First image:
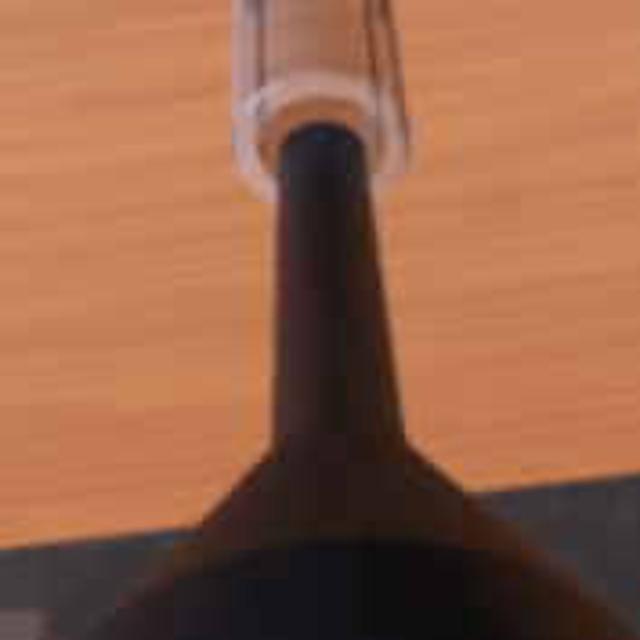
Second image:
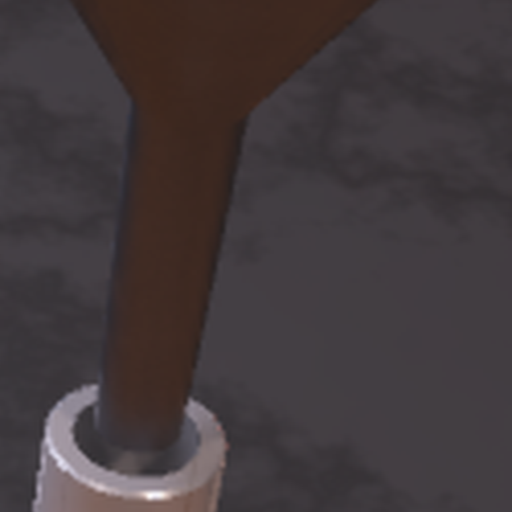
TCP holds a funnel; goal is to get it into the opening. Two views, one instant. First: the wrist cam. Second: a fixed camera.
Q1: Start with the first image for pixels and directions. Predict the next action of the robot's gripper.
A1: It's lined up and straight, so push it straight in.
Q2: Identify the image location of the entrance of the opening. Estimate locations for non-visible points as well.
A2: (321, 147)
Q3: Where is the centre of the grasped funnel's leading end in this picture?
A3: (321, 156)
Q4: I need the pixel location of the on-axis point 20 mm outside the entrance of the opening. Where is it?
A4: (330, 308)
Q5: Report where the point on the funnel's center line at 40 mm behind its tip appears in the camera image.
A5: (343, 533)
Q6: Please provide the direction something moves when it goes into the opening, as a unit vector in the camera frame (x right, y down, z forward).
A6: [0.00, -0.49, 0.87]
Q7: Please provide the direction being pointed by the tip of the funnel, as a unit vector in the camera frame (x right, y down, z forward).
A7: [0.00, -0.49, 0.87]
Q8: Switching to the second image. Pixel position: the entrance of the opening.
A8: (136, 435)
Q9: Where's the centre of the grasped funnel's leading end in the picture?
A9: (138, 424)
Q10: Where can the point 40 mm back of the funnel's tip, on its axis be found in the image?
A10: (200, 33)
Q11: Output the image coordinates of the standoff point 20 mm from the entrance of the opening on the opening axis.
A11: (166, 250)
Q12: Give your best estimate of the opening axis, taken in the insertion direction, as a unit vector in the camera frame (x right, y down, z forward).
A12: [0.00, 0.72, 0.69]
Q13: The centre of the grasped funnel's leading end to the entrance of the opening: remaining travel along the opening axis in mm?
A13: 1 mm
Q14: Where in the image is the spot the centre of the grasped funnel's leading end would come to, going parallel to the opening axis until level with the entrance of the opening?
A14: (136, 435)
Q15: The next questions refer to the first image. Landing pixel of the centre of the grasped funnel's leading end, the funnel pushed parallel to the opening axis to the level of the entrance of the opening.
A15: (321, 147)
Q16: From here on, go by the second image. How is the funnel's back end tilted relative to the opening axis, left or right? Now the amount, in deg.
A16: 0°
